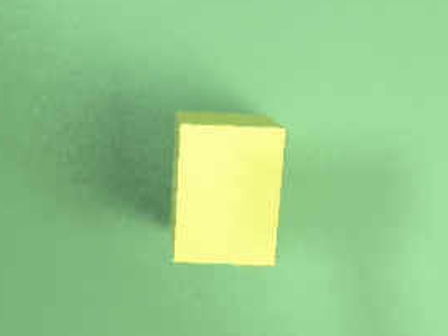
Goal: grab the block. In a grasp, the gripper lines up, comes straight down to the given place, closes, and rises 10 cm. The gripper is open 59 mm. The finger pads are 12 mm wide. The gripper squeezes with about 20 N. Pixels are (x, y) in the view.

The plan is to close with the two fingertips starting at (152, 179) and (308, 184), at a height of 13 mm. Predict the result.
It's held firmly, and lifts cleanly.
